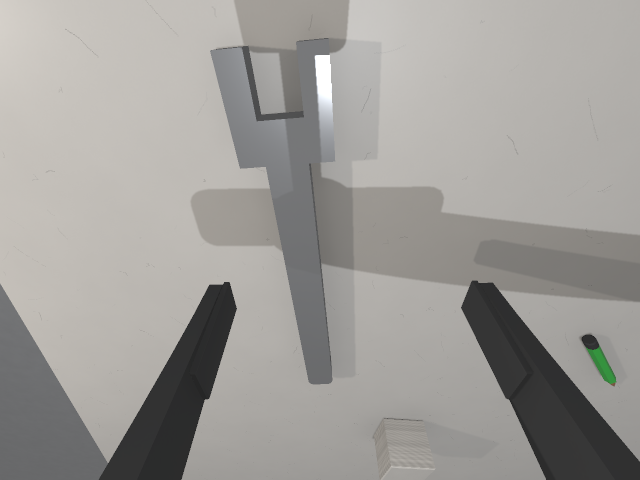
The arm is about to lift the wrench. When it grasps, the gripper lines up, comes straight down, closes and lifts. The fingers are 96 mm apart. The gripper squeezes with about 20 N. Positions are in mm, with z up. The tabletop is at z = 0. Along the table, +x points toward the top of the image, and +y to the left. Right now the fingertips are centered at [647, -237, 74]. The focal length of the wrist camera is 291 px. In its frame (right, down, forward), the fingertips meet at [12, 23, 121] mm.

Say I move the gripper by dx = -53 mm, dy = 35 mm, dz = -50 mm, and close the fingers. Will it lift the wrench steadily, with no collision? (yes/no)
no

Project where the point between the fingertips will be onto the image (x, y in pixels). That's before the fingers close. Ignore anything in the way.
[285, 294]

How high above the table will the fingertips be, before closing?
24 mm

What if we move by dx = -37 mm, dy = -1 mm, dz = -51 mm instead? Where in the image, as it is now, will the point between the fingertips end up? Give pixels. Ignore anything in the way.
[341, 276]

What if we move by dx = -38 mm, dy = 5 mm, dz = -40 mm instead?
[332, 289]

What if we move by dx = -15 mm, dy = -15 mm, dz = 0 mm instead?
[379, 319]
